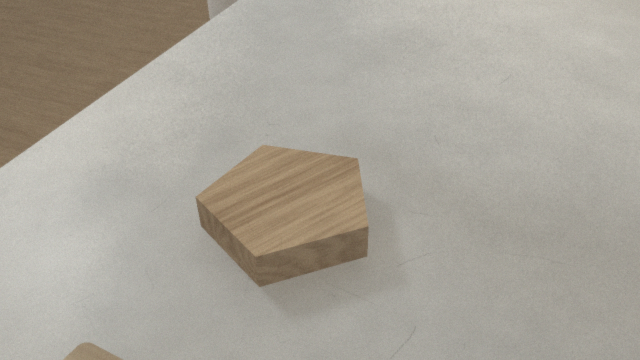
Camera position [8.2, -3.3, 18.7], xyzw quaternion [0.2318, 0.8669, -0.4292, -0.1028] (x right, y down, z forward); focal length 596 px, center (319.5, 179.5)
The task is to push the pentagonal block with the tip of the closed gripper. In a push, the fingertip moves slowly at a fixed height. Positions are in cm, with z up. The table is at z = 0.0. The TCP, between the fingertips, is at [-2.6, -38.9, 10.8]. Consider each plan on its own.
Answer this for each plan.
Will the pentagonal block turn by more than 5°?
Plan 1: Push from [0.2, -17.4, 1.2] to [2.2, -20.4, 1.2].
Yes.
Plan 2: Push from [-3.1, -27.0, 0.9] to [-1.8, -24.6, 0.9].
No.
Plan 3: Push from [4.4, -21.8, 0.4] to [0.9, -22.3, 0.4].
No.
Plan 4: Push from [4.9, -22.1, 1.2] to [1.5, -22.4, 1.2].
No.
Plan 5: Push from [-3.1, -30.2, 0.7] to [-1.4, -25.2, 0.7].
No.
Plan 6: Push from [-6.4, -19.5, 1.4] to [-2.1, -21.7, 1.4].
No.
